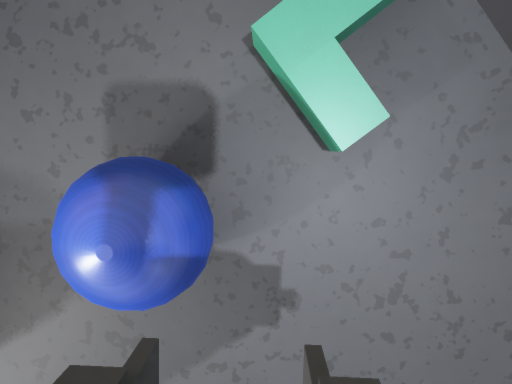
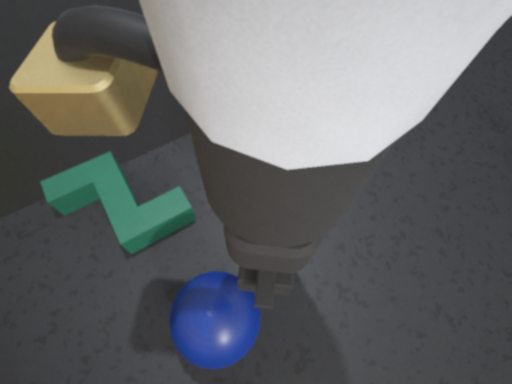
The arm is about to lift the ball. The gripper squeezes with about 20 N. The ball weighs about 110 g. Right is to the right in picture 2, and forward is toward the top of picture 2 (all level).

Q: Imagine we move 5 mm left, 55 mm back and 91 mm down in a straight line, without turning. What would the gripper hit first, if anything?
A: The ball
